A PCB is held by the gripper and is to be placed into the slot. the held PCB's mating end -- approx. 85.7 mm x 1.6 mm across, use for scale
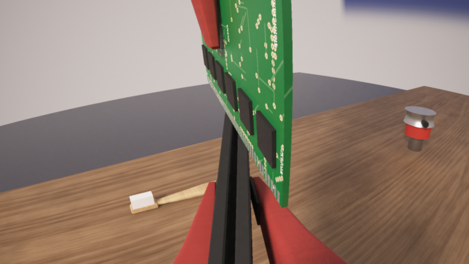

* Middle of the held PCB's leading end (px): (233, 121)
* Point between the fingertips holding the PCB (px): (223, 45)
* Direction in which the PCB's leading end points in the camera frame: [0.09, 0.84, 0.54]
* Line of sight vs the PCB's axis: 60 deg
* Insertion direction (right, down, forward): [0.08, 0.87, 0.49]
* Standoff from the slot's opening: 7.6 mm
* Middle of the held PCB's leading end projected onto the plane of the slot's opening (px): (235, 139)
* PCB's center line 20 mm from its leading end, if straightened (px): (228, 66)

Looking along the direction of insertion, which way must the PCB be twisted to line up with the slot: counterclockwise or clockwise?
clockwise

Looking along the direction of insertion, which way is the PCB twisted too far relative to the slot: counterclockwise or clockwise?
counterclockwise

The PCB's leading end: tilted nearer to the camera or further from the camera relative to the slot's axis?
Further

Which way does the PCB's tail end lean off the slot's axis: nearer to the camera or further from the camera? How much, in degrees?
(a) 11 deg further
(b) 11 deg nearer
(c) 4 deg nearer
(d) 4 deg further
c

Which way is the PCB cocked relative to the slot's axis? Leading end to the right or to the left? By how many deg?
1 deg right

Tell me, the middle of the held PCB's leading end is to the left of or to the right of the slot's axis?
Right

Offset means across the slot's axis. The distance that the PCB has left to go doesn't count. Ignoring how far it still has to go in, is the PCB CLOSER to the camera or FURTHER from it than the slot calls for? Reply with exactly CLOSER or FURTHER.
FURTHER

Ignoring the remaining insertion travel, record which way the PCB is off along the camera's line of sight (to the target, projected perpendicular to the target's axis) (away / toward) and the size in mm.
Away, 11.2 mm

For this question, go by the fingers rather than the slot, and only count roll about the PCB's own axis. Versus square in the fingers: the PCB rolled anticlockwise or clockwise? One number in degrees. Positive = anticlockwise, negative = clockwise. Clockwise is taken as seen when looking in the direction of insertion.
-1
